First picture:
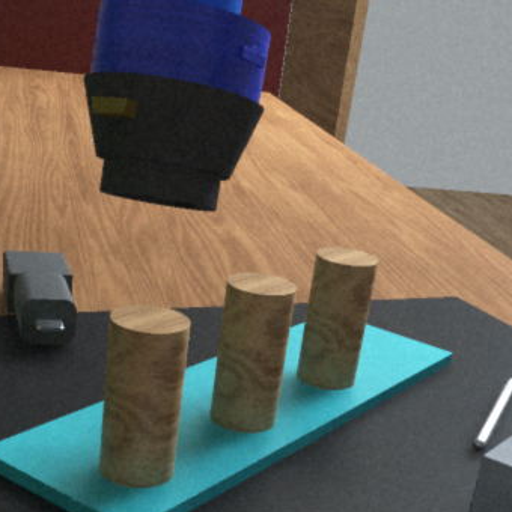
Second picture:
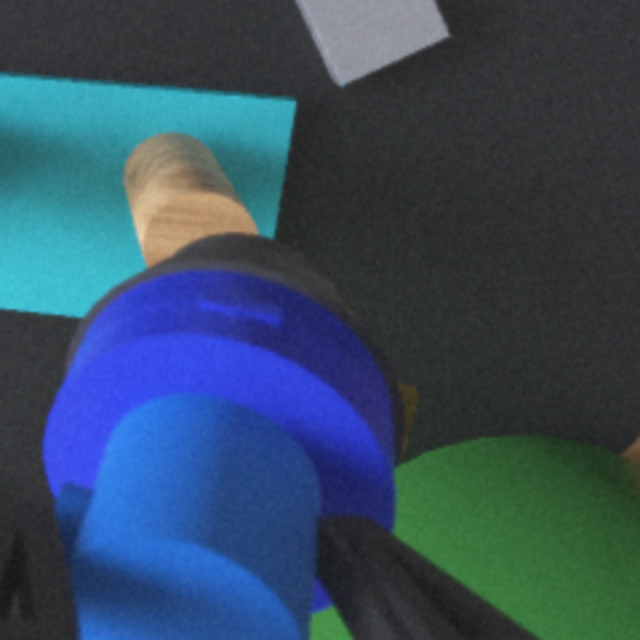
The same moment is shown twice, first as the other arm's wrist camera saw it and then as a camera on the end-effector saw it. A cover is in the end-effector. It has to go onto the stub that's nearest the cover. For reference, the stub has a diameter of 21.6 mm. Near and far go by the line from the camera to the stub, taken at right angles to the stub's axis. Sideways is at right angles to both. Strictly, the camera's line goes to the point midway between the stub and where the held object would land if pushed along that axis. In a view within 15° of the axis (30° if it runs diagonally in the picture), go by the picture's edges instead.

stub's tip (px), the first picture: [150, 318]
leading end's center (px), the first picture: [157, 201]
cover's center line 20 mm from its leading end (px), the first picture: [170, 120]
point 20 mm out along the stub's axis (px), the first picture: [157, 246]
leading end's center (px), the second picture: [242, 315]
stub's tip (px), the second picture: [200, 246]
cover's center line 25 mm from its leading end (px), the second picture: [225, 402]
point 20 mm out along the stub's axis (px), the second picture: [218, 287]
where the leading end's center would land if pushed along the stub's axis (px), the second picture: [210, 245]
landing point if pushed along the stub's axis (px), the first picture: [146, 320]
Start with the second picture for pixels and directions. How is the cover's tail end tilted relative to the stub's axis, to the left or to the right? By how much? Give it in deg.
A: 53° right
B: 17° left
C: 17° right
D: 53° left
B
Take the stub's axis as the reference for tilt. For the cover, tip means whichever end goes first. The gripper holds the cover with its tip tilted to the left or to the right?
The tip is tilted to the right.
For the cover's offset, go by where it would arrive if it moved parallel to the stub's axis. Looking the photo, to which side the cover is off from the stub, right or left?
Right
